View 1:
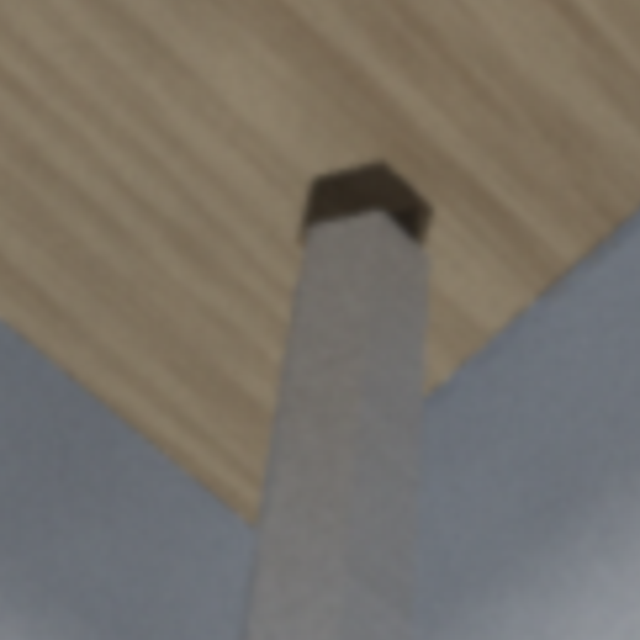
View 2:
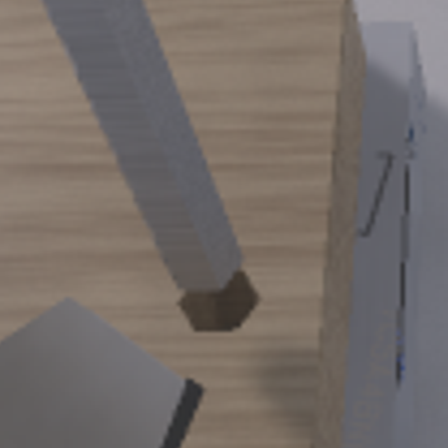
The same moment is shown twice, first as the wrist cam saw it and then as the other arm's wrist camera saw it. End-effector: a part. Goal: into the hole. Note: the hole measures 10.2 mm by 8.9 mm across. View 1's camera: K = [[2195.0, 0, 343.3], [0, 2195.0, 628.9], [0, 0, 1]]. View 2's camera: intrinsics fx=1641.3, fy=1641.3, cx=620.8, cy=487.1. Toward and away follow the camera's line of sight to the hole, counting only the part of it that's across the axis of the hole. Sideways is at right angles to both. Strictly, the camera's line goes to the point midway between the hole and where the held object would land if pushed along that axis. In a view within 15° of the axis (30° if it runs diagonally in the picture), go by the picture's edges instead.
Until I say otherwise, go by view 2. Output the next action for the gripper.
It's lined up and straight, so guide it straight in.
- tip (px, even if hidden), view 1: (362,269)
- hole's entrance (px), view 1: (365,225)
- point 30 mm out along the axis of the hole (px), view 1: (345,436)
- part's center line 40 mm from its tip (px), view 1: (327,600)
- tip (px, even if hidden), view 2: (205,264)
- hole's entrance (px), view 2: (219,300)
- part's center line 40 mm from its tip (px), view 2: (100,20)
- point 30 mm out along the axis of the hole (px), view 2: (151,137)
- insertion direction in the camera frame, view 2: [0.02, 0.47, 0.88]
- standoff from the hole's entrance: 0.007 m
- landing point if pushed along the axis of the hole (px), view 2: (219,299)
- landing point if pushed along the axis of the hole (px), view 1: (366,225)
